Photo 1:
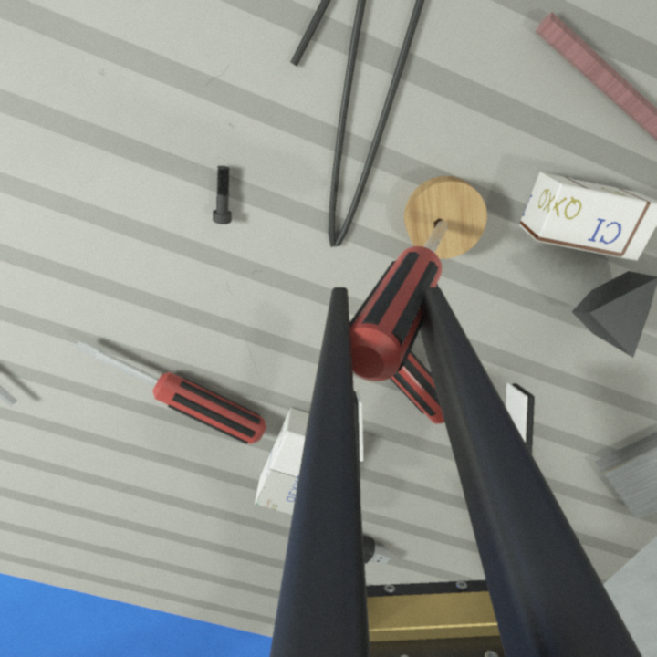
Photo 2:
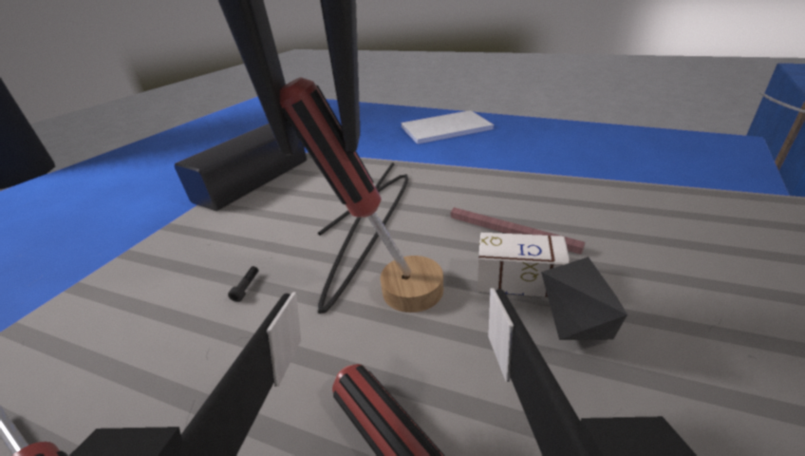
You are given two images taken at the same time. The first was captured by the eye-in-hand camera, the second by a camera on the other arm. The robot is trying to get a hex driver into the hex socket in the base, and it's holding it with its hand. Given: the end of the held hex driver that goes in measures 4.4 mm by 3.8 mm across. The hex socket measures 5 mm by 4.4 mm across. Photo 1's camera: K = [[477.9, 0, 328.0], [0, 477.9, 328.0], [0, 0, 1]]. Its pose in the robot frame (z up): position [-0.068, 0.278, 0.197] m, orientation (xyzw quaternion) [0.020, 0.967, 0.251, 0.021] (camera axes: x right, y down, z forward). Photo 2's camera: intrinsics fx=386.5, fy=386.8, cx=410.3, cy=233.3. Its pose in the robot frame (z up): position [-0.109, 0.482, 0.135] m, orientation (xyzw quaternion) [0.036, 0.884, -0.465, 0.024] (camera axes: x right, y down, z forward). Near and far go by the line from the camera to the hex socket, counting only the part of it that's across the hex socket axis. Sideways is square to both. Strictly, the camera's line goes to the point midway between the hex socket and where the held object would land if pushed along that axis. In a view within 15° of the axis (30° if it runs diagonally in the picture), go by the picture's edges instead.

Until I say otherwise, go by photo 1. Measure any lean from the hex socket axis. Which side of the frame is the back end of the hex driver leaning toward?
Left
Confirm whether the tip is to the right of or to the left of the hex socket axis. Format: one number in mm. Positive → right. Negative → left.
1
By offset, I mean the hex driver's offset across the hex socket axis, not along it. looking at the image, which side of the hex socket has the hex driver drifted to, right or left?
right
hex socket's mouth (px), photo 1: (439, 224)
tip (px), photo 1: (443, 225)
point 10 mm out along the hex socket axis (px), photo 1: (443, 232)
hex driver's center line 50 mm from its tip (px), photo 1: (414, 276)
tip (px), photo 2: (407, 273)
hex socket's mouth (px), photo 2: (405, 276)
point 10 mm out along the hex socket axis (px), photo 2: (404, 260)
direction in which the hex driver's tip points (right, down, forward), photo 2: [0.41, 0.73, 0.55]
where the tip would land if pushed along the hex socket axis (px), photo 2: (408, 276)
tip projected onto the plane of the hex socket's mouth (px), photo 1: (442, 223)
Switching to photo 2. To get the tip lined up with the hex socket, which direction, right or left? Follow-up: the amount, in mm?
left, 1 mm
